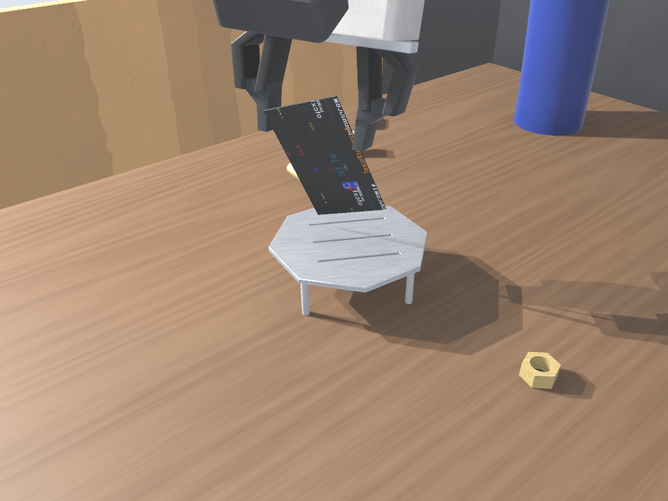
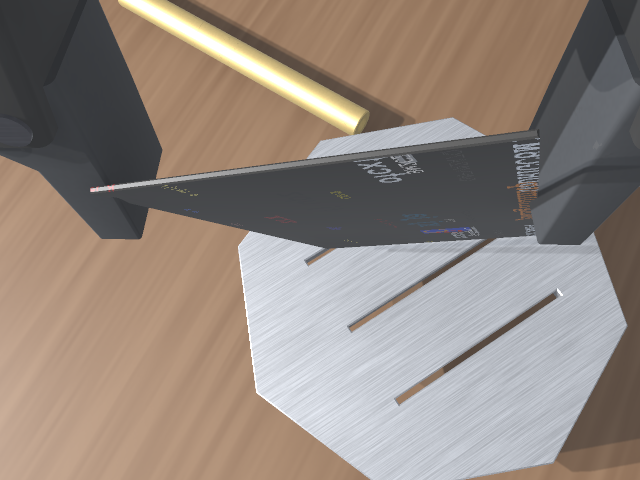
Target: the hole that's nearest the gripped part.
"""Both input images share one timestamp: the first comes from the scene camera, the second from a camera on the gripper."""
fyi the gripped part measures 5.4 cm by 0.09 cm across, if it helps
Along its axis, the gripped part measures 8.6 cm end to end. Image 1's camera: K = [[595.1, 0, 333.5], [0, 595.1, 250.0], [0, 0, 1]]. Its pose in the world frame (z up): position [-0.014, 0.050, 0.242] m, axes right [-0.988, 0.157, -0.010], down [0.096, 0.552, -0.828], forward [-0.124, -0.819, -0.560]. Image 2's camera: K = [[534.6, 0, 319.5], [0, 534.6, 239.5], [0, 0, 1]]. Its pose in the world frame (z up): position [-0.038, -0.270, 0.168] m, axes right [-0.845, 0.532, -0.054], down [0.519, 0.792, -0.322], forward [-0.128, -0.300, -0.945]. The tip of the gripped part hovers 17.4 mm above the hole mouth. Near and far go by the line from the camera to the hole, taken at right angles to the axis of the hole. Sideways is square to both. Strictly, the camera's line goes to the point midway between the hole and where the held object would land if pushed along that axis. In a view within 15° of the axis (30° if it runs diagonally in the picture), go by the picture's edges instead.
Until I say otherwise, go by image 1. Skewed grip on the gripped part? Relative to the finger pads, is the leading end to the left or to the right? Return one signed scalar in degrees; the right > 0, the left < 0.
20.0
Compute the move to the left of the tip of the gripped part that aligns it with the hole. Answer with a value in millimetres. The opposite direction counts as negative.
-1.4
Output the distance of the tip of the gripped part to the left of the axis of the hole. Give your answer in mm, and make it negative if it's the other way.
1.4
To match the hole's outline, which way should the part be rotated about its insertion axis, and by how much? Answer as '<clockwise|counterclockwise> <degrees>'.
counterclockwise 33.5
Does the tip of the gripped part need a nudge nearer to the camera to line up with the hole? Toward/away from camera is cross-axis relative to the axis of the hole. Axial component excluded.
yes
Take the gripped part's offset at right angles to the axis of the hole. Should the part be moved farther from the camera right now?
No
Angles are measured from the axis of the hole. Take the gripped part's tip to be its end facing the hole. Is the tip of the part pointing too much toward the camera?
No
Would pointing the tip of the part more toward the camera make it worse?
No
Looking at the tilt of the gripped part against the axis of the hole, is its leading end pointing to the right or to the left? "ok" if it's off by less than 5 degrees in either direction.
right
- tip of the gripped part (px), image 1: [351, 212]
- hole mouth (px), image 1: [352, 238]
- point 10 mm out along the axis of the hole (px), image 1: [353, 226]
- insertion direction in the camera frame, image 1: [0.01, 0.83, 0.56]
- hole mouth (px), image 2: [430, 277]
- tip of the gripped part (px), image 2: [424, 241]
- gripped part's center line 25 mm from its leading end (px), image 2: [402, 229]
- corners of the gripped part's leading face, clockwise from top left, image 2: [332, 245], [530, 232], [530, 236], [332, 248]
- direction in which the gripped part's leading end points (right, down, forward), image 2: [0.37, 0.10, 0.92]
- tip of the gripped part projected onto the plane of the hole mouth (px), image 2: [416, 260]
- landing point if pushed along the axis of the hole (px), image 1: [350, 233]
